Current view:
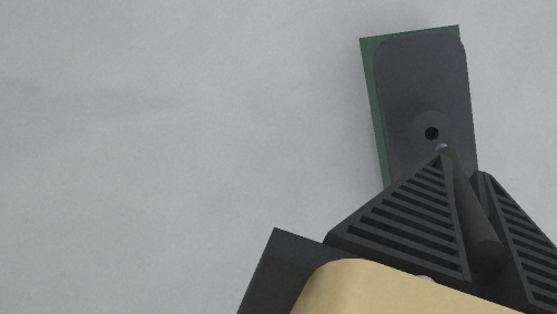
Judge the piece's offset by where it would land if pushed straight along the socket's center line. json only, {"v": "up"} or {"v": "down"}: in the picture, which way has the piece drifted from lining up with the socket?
{"v": "down"}

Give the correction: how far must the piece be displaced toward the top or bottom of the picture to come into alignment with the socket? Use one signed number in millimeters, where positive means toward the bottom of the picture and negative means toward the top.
-1.5 mm

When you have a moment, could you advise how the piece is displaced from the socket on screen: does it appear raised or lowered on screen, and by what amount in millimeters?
Lowered, 1.5 mm

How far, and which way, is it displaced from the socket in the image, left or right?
0.7 mm right

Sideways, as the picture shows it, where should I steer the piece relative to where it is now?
Further left

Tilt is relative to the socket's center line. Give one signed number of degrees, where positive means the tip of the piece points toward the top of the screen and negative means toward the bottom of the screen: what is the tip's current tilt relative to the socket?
8

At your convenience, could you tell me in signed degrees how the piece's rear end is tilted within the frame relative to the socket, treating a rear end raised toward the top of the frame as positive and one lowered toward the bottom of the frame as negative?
-8°

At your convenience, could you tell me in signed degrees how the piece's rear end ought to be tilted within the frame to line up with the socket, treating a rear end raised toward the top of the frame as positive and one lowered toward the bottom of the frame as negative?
+8°
